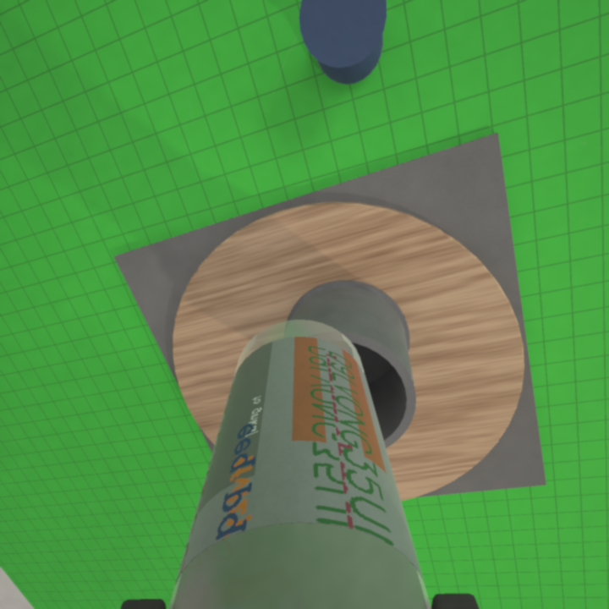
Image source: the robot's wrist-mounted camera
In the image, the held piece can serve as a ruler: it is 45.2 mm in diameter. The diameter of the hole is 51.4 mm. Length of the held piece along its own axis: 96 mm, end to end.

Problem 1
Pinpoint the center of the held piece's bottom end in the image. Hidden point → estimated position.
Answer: (299, 373)
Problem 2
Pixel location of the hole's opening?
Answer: (337, 399)
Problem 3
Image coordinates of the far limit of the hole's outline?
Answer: (326, 449)
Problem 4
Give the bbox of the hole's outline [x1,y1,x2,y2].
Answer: [273, 340, 406, 451]
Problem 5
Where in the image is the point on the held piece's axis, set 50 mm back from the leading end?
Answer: (299, 486)
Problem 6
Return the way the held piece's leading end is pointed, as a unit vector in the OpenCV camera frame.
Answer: [-0.01, -0.39, 0.92]
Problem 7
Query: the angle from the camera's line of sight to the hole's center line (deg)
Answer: 36.9 degrees
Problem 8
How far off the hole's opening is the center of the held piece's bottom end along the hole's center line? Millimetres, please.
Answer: 5.0 mm
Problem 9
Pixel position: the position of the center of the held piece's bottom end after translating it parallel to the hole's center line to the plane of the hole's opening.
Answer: (302, 366)
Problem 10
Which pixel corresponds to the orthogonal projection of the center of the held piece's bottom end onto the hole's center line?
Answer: (336, 407)
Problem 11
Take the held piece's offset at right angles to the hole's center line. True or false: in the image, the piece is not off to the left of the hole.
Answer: False
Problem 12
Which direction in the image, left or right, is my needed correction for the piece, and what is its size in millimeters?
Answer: Right, 16.0 mm
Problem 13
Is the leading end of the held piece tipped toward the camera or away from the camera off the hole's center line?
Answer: Away
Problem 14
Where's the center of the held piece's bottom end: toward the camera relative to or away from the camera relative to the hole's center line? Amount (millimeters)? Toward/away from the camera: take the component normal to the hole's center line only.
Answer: Toward, 11.3 mm
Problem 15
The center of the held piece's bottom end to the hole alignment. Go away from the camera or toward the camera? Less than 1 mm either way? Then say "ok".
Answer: Away
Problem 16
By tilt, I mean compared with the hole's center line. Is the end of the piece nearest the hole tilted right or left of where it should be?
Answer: left
